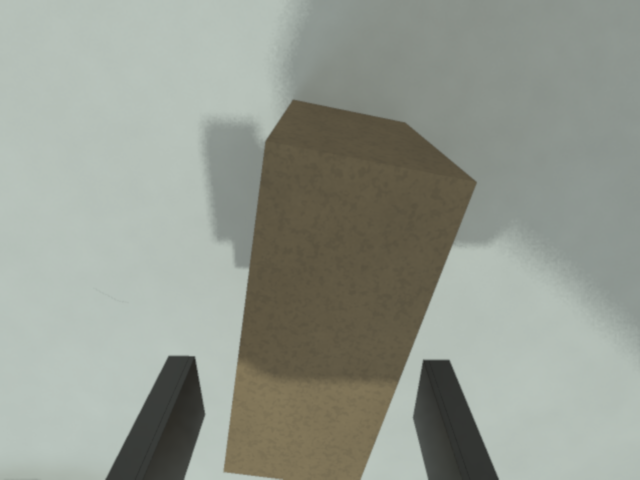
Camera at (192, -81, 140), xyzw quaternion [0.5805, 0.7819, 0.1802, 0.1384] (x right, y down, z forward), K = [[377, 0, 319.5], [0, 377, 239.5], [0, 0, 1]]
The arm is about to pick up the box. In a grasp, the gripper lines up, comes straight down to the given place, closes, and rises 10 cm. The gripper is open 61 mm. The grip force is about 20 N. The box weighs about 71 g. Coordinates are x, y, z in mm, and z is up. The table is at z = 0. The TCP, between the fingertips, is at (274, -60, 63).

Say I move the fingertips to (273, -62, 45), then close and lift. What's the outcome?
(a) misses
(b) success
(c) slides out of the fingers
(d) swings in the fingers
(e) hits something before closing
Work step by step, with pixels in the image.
Open fingertips: (212, 336) and (401, 339)
Their height above the table: 45 mm
Way in: clear.
The fingers overlap it by 26 mm from their tips.
Width at the pads: 45 mm
Once gripped, the pads press on it about 5° from head-on.
Weight: about 71 g
Center of mass: (322, 281), 16 mm horizontally from the middle of where it's gripped
The pads can hold that.
Answer: b

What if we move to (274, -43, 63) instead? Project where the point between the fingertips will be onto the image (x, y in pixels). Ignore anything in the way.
(367, 399)

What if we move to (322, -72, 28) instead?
(253, 395)

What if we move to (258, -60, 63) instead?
(325, 345)

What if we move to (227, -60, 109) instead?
(406, 419)

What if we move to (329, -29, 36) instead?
(347, 444)

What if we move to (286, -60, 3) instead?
(306, 297)

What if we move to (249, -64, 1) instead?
(322, 219)
